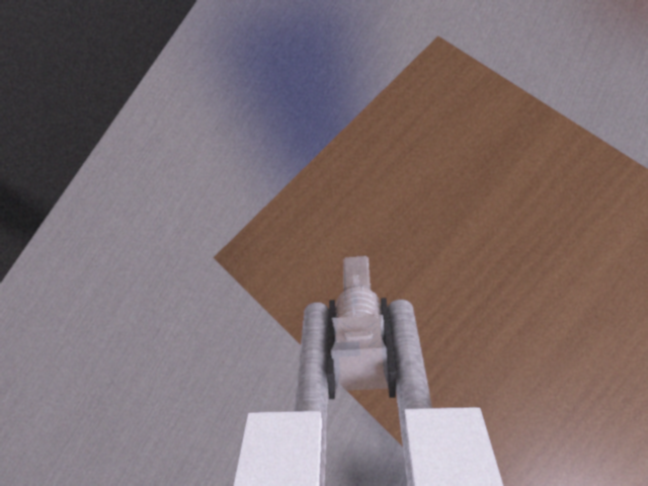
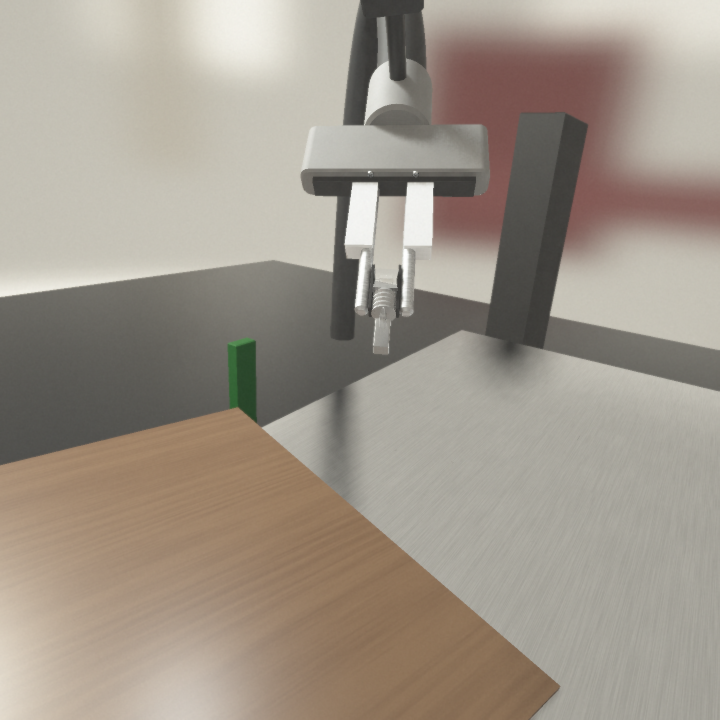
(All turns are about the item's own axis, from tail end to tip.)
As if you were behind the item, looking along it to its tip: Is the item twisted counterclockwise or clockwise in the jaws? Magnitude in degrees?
Counterclockwise, 2 degrees

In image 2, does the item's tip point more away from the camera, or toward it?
Toward
